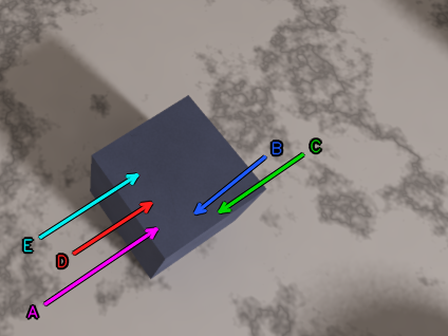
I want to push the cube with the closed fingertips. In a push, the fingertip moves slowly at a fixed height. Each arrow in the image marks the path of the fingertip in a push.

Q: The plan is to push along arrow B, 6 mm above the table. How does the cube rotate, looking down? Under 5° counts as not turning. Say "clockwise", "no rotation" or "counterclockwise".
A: clockwise
